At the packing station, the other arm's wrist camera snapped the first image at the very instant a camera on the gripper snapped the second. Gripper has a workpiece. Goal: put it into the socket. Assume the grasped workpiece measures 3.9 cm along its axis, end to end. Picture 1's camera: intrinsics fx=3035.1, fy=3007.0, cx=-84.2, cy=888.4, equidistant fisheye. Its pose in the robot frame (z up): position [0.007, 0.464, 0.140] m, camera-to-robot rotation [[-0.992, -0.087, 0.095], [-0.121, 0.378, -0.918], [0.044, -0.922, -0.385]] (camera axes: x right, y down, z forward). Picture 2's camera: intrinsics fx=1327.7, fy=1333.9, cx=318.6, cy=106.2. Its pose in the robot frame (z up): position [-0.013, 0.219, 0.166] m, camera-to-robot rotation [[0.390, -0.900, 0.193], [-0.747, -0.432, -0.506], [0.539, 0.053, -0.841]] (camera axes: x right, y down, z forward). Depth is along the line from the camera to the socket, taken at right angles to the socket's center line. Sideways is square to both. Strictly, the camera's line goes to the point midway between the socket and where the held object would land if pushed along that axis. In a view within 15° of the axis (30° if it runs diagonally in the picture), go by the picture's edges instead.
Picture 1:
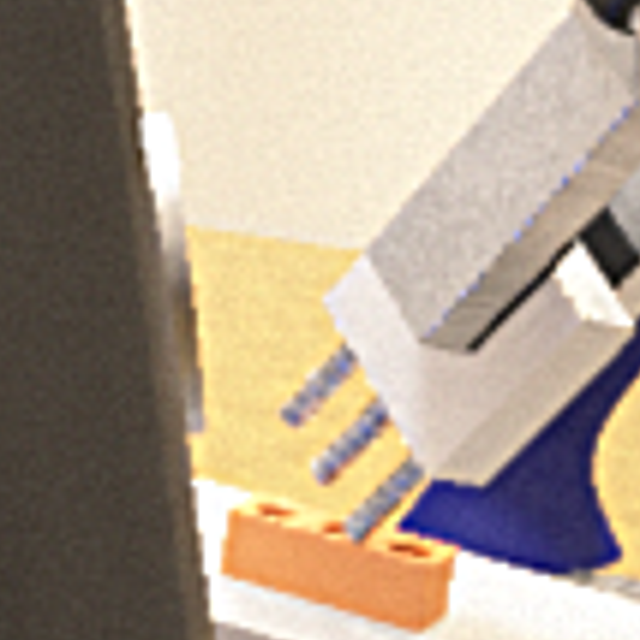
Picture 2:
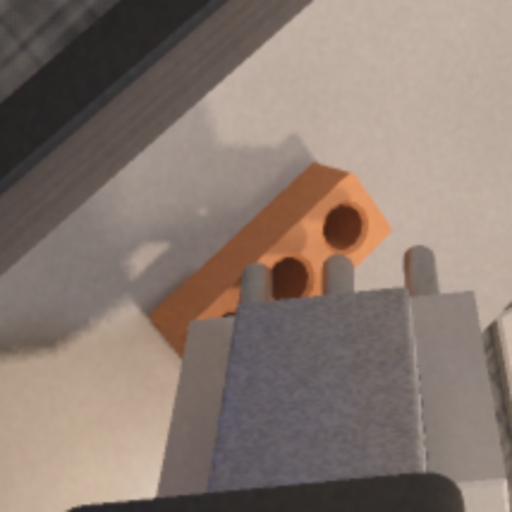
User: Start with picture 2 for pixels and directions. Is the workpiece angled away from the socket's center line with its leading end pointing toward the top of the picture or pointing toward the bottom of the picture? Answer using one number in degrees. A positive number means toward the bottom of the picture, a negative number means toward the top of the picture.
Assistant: -28

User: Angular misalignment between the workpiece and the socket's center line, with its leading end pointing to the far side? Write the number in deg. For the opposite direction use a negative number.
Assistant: +20

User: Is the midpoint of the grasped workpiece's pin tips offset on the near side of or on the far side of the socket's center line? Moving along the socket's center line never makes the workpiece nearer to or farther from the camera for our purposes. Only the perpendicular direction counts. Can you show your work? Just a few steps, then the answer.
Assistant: Picture 2: leading end at (338, 268), socket at (290, 281)
Picture 1: leading end at (321, 475), socket at (342, 528)
Let g be the gap along the axis, d the offset away from picture 2's camera, and s the offset downward in picture 2
s ≈ -3.1 mm
In picture 2 it looks 3.7 mm out along the axis: 0.52 g + 0.86 d + 0.02 s = 3.7
In picture 1 it looks 5.3 mm out along the axis: 0.96 g + 0.29 d + 0.03 s = 5.3
Solving: g = 5.3 mm, d = 1.2 mm
Answer: Far side

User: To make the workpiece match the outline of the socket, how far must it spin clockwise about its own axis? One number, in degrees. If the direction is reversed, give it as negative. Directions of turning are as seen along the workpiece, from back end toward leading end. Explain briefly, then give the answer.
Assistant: Across its leading end, its midline runs from (243, 278) to (433, 257)
Matched to the socket, that would run from (258, 311) to (420, 222)
So it's rolled about 25° clockwise
Answer: -25

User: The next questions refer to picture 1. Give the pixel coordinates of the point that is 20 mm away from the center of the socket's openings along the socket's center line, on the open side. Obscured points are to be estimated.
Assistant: (371, 352)

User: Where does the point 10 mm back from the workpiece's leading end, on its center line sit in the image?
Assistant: (378, 416)

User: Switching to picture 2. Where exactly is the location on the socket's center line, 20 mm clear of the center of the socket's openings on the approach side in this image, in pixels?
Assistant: (396, 330)

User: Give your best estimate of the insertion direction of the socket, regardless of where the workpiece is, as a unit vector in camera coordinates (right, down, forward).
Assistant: [-0.49, -0.10, 0.87]

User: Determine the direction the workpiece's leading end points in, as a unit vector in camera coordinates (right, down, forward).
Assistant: [0.02, -0.40, 0.92]

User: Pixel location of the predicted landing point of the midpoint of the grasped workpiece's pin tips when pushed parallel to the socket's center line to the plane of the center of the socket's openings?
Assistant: (312, 257)

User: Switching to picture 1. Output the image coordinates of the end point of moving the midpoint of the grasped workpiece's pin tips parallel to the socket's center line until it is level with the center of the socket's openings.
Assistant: (314, 520)

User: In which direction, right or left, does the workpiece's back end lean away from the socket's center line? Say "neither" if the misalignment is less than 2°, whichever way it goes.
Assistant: Right

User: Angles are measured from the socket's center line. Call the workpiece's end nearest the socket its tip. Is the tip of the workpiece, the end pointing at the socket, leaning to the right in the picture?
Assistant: No

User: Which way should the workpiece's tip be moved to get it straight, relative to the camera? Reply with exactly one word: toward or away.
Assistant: toward

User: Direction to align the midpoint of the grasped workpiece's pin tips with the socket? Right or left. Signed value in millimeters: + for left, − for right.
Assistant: -3.2

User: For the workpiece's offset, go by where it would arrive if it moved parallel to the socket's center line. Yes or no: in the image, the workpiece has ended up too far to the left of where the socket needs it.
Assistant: Yes
